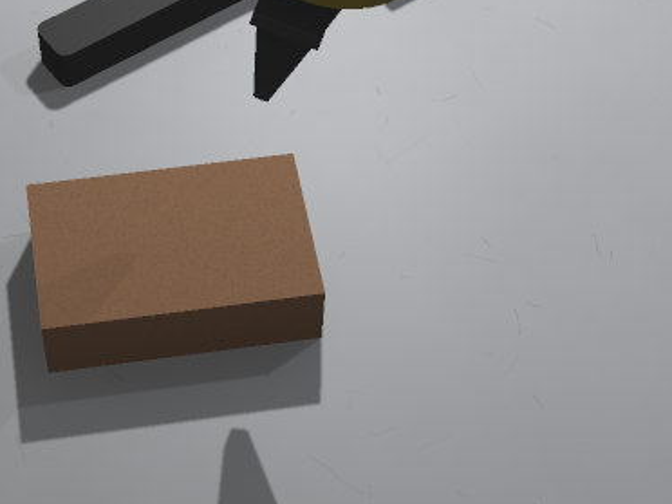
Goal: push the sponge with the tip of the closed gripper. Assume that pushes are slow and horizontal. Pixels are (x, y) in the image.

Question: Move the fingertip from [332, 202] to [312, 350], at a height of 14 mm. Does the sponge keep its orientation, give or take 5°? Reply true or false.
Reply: false

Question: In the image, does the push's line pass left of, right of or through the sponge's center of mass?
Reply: Right of it

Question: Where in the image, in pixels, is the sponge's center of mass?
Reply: [173, 261]

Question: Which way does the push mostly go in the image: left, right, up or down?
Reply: down
